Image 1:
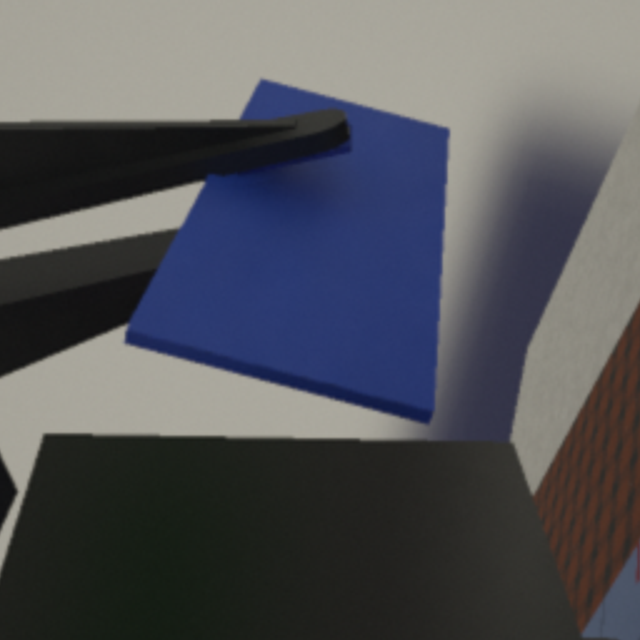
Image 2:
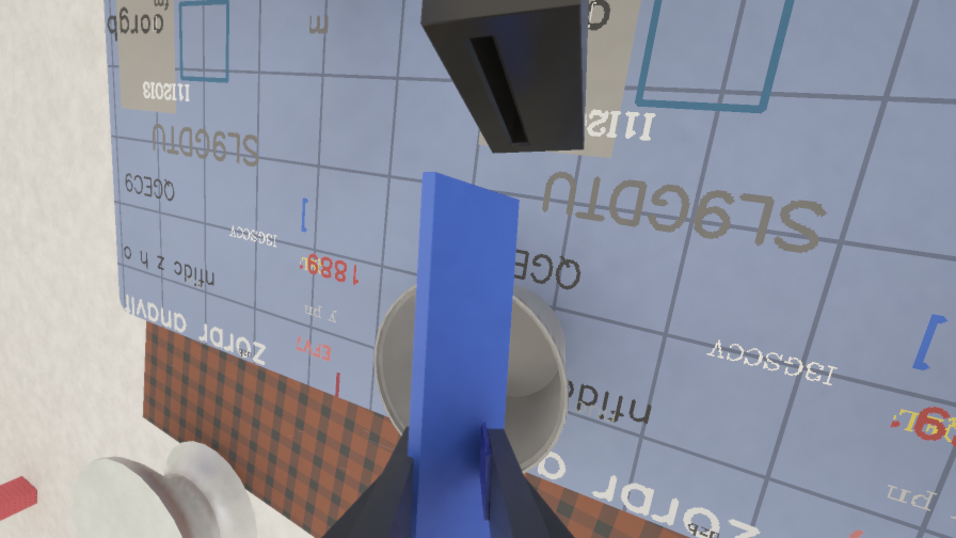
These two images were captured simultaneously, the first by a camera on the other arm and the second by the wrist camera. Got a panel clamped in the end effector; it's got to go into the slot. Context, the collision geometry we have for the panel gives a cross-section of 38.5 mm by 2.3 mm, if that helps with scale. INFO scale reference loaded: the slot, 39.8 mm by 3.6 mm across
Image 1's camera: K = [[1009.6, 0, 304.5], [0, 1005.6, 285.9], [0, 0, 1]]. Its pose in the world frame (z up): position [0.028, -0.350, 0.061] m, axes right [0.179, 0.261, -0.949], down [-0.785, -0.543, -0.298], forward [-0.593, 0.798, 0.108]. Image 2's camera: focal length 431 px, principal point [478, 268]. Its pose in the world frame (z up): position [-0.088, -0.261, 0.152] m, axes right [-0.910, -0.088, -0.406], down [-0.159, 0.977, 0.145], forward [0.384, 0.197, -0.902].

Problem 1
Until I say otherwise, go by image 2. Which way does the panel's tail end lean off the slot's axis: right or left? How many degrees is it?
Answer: 0 degrees
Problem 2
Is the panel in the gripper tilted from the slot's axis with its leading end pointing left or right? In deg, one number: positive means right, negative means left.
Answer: 0
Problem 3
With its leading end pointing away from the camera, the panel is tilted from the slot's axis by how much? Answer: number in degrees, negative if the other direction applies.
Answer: -10
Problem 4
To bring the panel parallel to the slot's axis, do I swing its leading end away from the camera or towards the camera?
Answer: away
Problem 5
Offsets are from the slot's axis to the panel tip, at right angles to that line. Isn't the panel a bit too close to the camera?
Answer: No
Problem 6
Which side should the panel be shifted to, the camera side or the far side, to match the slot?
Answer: The camera side, 0.8 mm.
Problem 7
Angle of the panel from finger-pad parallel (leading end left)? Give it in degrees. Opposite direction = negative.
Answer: -1
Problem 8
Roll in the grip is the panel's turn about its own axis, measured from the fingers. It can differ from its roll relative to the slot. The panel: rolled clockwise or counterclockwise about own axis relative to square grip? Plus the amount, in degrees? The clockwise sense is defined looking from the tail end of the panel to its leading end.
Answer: counterclockwise, 27 degrees
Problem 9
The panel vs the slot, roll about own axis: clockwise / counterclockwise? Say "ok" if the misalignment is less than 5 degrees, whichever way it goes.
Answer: counterclockwise
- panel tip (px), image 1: [277, 378]
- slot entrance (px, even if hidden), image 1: [279, 494]
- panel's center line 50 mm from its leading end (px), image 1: [328, 198]
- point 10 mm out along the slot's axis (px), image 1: [278, 437]
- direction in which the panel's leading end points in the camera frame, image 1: [-0.14, 0.51, -0.85]
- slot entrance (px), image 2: [504, 104]
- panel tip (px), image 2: [480, 188]
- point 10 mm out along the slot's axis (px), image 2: [501, 153]
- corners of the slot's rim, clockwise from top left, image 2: [468, 41], [491, 38], [527, 144], [512, 145]
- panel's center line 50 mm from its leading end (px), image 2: [465, 439]
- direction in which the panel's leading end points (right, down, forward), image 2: [0.06, -1.00, -0.07]
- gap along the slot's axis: 16.9 mm
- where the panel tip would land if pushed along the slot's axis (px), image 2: [485, 105]
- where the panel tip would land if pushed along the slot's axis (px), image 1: [279, 466]
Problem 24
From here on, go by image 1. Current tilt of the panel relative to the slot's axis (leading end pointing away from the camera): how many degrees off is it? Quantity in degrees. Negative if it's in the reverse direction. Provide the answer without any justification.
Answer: 2
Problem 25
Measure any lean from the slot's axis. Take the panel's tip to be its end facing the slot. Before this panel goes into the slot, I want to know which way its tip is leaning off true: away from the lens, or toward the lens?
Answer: Away from the lens
